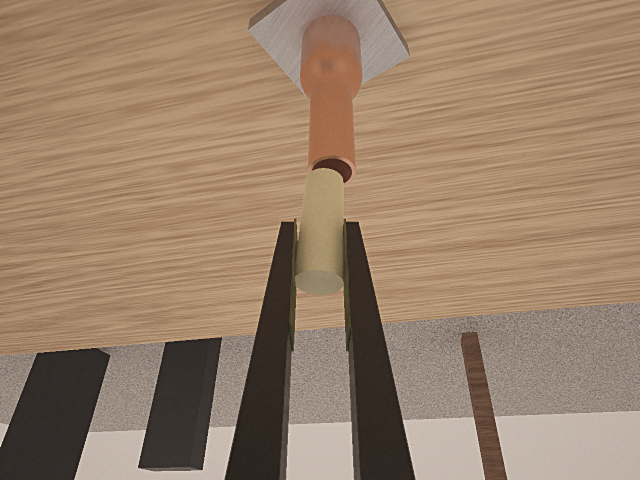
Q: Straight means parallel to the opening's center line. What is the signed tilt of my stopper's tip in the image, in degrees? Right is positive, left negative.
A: 2°
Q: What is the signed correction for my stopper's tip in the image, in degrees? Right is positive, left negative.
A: -2°
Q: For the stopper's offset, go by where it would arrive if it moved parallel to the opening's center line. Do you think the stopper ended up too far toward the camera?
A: Yes
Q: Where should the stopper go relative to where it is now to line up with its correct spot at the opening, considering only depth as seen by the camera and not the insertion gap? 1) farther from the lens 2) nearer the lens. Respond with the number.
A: 1
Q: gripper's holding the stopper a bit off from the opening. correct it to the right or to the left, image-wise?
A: to the right
